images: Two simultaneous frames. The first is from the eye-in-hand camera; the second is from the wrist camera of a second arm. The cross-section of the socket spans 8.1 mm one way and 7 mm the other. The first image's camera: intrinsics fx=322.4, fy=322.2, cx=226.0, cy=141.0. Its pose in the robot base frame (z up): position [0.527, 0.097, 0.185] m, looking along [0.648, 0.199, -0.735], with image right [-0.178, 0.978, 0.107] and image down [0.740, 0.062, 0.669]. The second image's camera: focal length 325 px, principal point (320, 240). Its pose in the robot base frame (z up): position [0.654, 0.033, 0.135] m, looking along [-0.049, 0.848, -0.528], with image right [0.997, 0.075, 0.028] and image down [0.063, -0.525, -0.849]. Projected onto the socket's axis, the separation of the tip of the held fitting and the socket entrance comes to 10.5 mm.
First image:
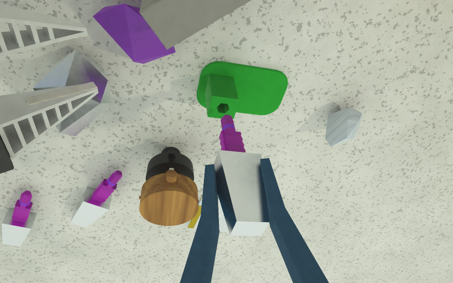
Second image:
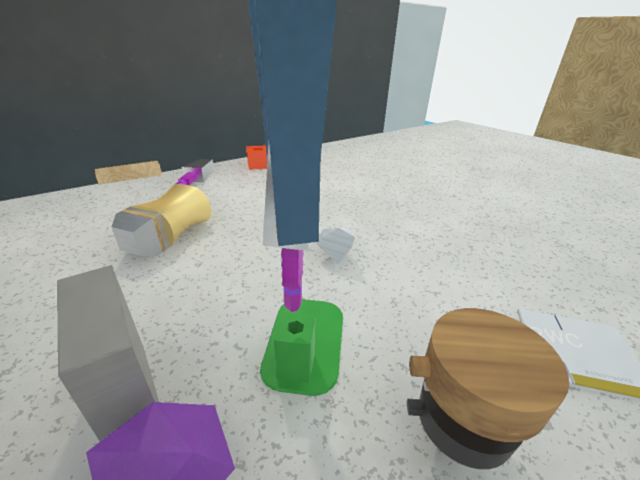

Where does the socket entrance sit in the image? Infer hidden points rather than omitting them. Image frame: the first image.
(223, 108)
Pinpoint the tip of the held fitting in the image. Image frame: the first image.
(226, 117)
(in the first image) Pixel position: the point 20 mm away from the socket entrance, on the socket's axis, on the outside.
(226, 129)
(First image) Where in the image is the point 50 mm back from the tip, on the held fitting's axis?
(240, 184)
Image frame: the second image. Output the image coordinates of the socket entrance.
(295, 327)
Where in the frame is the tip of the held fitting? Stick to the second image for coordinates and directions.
(292, 308)
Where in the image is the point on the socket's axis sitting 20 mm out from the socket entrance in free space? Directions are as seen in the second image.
(294, 292)
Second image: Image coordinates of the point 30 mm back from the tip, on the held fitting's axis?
(292, 247)
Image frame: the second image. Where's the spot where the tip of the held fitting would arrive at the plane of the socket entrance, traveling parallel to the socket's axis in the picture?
(293, 325)
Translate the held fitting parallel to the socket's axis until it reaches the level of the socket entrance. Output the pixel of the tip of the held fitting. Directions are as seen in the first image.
(224, 107)
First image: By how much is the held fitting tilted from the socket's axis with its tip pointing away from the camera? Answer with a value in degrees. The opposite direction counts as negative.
-1
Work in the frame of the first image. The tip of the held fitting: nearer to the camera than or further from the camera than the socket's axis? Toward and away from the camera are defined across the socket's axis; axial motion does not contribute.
nearer
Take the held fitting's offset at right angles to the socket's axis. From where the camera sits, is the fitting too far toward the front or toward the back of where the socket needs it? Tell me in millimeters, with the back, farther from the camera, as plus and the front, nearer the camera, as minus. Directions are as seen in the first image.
-0.7 mm
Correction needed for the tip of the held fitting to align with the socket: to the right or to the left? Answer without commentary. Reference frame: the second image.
right
